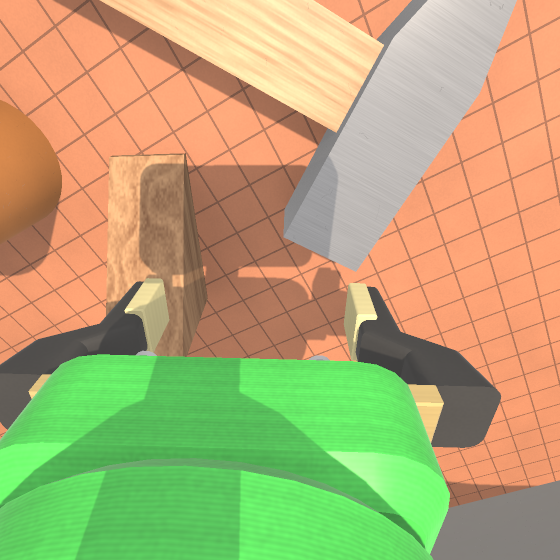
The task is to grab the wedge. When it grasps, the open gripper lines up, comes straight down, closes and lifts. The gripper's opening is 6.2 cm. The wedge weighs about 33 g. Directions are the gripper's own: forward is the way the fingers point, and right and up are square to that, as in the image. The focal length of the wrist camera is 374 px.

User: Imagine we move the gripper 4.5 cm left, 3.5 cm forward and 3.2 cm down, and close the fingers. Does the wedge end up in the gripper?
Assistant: Yes.

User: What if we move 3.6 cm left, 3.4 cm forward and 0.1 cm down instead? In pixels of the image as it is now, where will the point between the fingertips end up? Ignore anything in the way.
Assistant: [178, 257]

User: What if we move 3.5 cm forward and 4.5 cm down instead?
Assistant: [263, 340]

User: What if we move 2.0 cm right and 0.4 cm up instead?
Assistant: [314, 294]

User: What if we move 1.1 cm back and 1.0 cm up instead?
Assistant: [252, 296]
